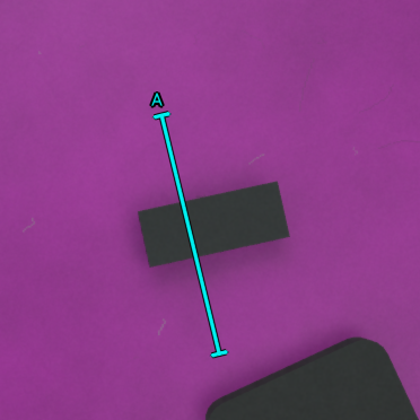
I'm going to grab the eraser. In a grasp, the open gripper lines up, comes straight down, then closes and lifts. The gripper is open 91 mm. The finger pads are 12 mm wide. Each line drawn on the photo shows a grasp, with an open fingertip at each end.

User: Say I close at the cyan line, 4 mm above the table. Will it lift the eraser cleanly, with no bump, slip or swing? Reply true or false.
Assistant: true
